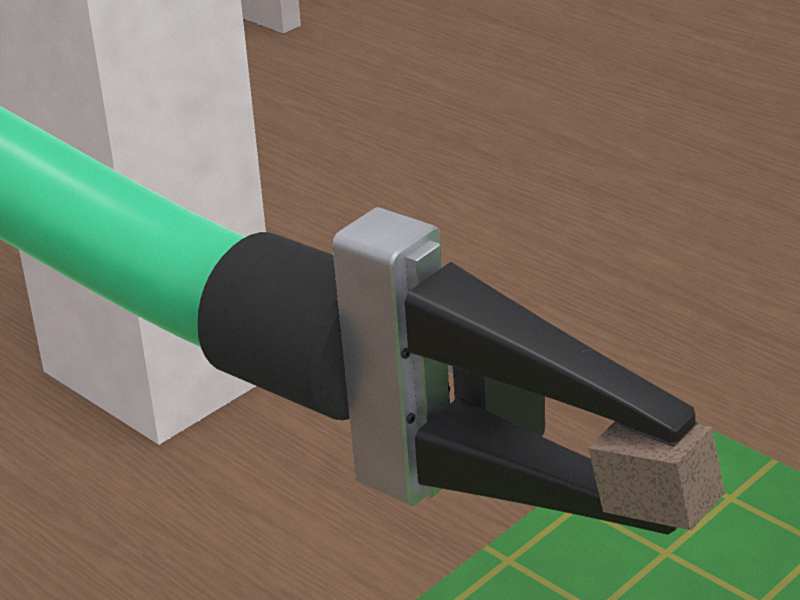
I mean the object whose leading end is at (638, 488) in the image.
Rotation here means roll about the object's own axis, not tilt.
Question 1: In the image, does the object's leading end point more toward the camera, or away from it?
toward
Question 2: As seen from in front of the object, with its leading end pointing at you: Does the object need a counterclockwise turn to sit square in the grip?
no
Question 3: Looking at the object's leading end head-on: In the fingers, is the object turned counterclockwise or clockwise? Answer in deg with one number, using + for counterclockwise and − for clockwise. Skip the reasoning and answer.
+12
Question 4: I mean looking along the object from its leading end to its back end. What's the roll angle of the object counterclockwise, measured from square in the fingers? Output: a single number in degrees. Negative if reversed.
+12
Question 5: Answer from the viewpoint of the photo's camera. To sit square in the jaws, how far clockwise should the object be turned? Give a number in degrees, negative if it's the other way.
+12
